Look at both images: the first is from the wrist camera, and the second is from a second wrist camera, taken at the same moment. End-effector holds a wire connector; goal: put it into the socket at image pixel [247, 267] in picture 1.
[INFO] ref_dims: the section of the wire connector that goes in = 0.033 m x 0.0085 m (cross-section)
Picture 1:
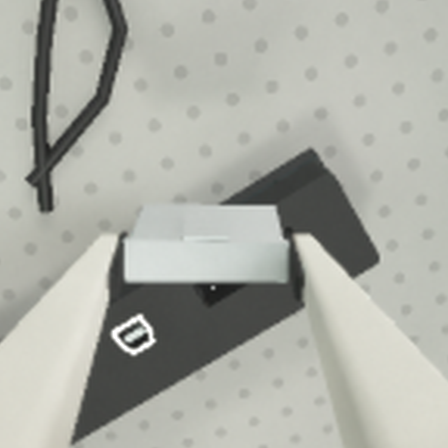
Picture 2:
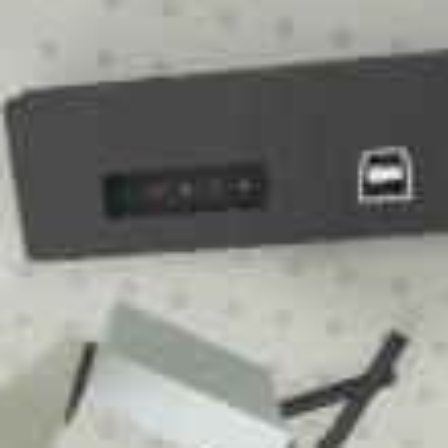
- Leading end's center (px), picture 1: (208, 220)
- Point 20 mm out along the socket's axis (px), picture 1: (258, 295)
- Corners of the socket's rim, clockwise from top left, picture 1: (191, 285), (289, 225), (304, 250), (207, 308)
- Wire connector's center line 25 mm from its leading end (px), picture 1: (206, 256)
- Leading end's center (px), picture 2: (185, 353)
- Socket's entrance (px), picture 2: (184, 191)
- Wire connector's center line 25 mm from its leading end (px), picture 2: (186, 407)
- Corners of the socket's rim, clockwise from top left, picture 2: (100, 174), (266, 160), (269, 207), (105, 219)
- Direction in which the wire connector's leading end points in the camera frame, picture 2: [-0.01, -0.42, 0.91]
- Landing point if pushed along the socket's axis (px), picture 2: (196, 317)
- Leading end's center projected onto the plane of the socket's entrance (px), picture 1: (200, 194)
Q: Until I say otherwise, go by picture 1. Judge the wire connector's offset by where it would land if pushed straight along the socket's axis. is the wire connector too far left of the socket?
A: yes
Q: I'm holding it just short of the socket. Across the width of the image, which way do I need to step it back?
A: To the right.
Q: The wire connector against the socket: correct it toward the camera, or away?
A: away
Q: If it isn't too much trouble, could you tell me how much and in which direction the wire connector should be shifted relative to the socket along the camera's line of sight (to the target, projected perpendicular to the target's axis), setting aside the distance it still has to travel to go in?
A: 26 mm away from the camera
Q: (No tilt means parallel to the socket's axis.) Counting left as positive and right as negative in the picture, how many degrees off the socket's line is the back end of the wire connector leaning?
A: 6°
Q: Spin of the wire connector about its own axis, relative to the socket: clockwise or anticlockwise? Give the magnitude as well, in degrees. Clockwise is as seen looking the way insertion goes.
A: Clockwise, 32°
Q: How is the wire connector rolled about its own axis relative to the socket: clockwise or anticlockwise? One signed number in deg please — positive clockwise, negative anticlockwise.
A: +32
